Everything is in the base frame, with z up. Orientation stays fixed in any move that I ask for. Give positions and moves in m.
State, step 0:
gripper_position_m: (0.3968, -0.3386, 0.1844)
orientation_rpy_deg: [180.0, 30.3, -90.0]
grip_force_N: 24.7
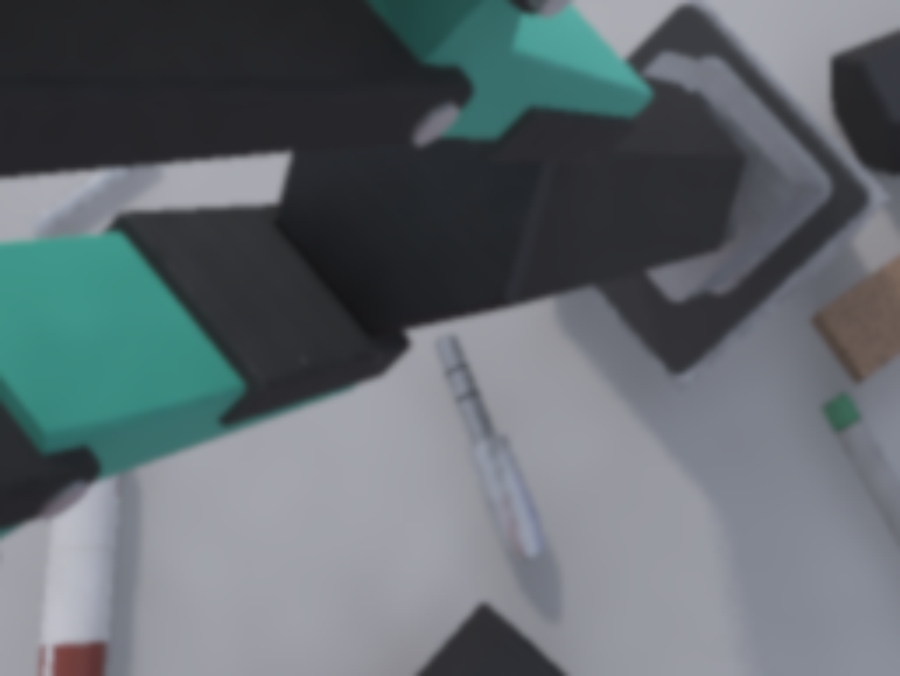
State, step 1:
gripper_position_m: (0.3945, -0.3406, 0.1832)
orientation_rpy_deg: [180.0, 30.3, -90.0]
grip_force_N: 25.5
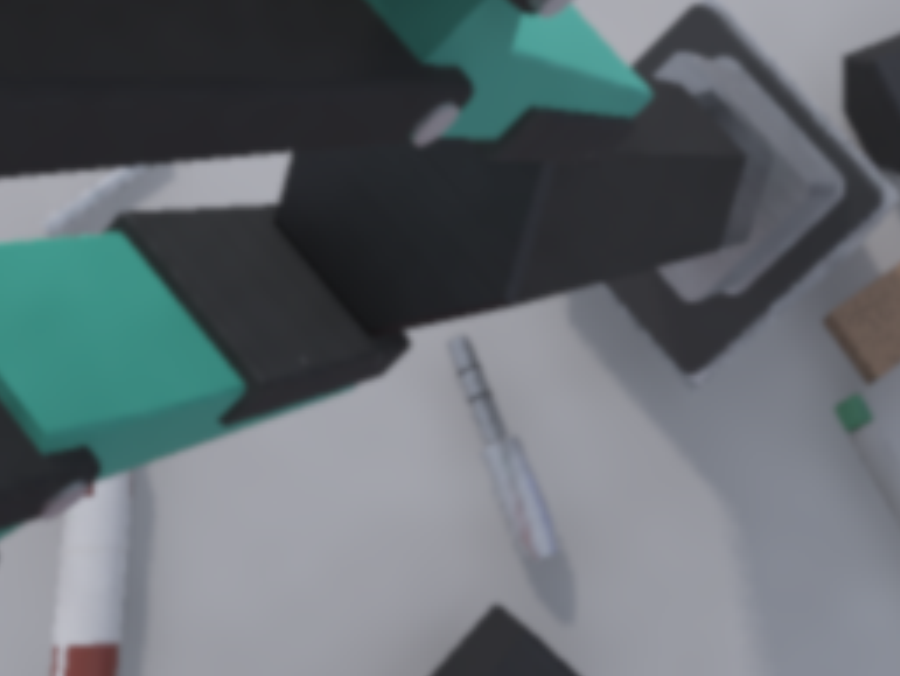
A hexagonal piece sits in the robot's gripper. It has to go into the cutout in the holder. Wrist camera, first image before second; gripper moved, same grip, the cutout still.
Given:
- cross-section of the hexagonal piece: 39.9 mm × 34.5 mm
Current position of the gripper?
(0.3945, -0.3406, 0.1832)
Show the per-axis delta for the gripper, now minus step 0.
(-0.0023, -0.0020, -0.0012)
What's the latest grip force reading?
25.5 N
